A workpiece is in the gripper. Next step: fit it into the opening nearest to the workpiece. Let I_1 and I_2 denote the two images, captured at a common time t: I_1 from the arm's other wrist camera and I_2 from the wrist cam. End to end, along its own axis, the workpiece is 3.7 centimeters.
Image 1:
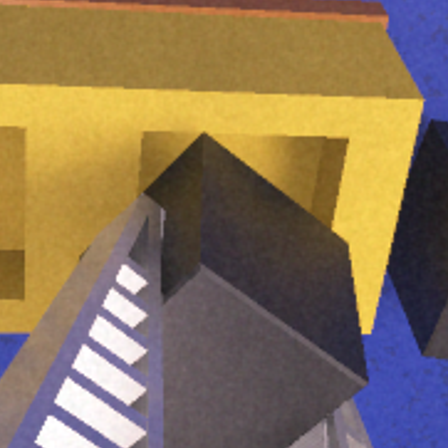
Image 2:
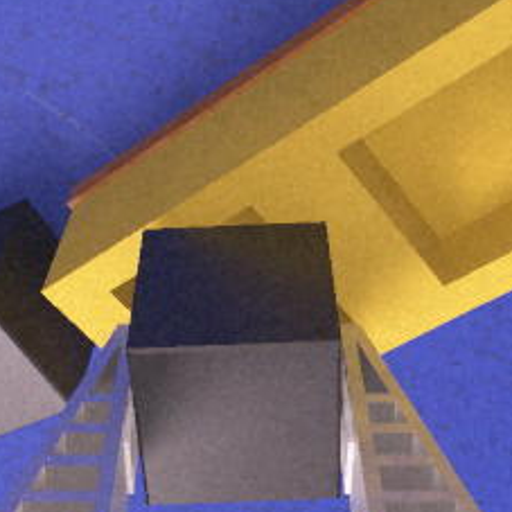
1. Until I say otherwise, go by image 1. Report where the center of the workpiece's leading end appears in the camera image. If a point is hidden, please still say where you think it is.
(213,247)
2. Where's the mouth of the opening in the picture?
(235,222)
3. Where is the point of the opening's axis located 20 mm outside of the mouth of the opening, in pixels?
(252,292)
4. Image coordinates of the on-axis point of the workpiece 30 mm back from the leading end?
(211,362)
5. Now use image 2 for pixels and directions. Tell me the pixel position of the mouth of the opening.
(235,310)
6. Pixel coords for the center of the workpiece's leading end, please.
(238,299)
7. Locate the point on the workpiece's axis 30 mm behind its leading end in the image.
(238,401)
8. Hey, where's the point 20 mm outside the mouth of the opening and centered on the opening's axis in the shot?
(223,381)
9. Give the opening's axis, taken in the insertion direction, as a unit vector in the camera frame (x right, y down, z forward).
[0.10, -0.64, 0.76]
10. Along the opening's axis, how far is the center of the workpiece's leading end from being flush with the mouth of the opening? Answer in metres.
0.0029 m
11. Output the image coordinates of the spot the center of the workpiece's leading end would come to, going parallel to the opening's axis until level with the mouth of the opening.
(240,290)
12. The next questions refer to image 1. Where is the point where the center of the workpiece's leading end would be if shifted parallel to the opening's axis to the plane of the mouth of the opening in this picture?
(211,237)
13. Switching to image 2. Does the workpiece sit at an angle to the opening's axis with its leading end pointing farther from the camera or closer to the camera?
Farther
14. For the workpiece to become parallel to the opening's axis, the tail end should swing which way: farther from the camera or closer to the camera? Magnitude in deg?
Farther, 6 degrees
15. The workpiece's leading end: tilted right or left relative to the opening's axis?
Left
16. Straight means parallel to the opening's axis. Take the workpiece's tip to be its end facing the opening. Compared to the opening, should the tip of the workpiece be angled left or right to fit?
Right.
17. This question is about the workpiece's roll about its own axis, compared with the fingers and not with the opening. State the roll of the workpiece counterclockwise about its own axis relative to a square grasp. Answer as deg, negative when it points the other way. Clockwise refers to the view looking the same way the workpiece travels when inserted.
3
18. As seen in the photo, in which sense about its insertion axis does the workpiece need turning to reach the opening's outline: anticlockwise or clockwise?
anticlockwise
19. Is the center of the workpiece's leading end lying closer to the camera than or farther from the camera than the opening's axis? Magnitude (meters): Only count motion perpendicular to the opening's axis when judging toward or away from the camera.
Closer, 0.0050 m
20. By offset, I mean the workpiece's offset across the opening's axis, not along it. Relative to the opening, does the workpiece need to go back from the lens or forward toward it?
Back from the lens, 5.0 mm.
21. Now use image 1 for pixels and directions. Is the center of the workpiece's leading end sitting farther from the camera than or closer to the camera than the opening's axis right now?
Farther
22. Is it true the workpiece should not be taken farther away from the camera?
Yes
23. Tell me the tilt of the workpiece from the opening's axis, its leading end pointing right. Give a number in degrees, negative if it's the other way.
7
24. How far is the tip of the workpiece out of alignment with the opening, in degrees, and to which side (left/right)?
7 degrees, right
